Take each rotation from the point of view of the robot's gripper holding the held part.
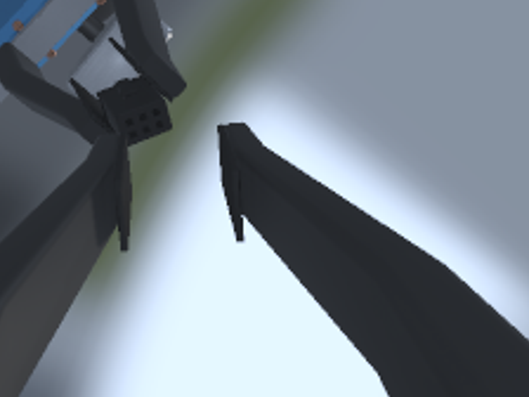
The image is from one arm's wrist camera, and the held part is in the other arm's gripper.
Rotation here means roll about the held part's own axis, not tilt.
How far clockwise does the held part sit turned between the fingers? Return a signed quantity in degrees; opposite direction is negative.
-29
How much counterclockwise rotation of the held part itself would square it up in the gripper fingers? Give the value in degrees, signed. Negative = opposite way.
-29
